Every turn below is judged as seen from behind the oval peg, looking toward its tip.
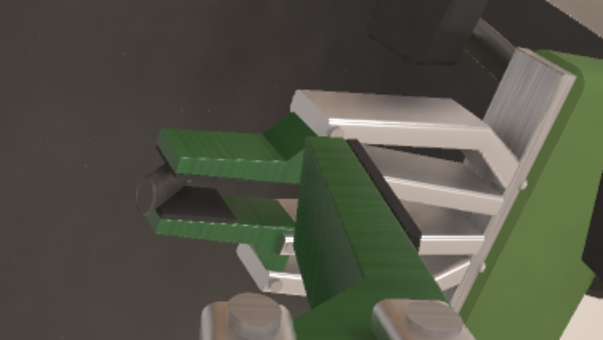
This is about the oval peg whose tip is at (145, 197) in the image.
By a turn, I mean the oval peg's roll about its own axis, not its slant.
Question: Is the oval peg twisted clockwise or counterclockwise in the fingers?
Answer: clockwise
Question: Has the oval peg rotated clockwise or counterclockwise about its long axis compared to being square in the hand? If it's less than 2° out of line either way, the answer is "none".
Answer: clockwise
